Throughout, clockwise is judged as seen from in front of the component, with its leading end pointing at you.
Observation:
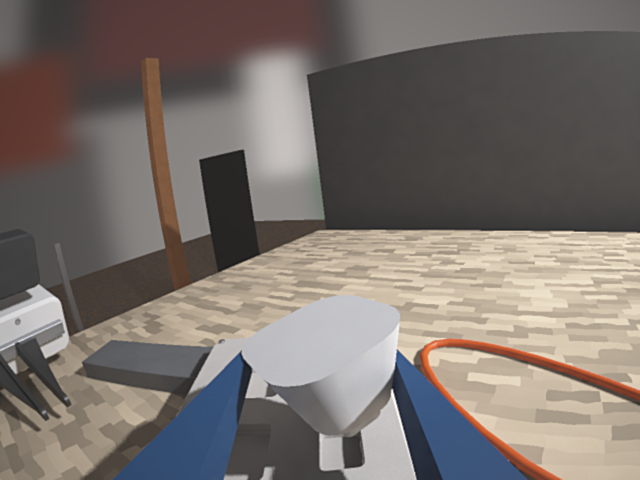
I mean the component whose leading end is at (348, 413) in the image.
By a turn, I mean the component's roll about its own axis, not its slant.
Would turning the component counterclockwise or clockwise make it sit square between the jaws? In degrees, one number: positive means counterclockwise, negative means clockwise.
31.1

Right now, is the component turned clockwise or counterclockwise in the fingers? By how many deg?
31.1 deg clockwise
